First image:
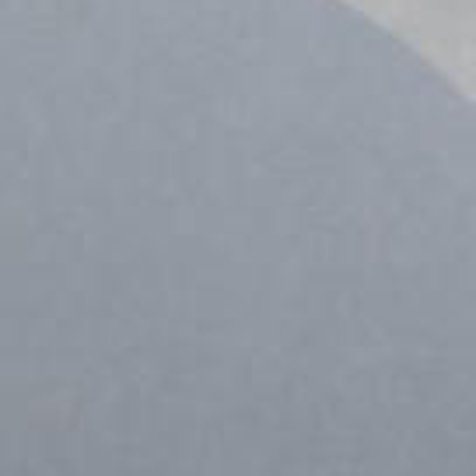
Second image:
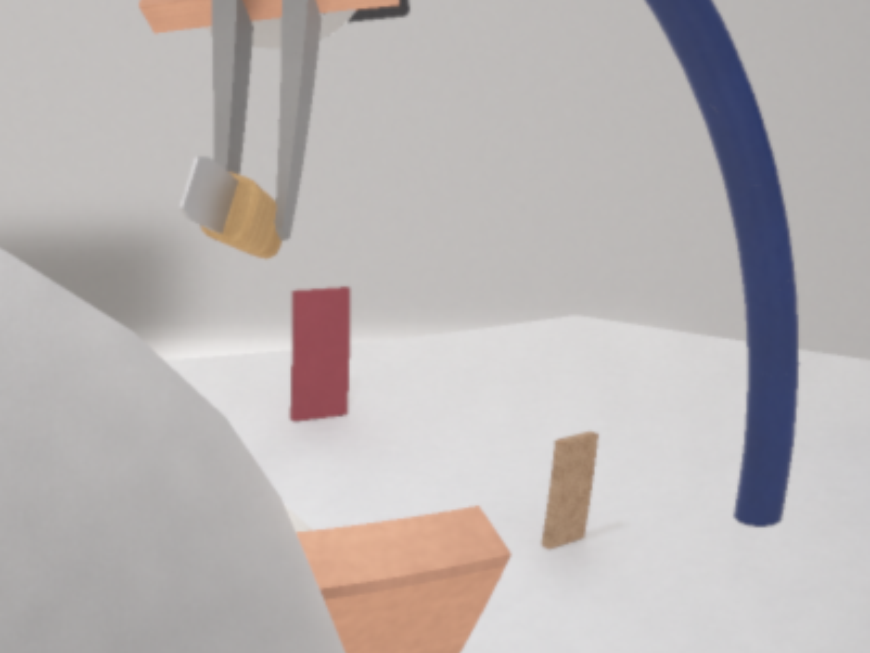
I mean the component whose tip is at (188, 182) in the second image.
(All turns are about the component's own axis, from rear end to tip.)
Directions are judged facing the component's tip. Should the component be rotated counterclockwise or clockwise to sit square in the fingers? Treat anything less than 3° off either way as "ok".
counterclockwise
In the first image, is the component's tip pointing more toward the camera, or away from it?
away
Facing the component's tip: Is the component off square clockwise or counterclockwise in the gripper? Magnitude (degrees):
18° clockwise
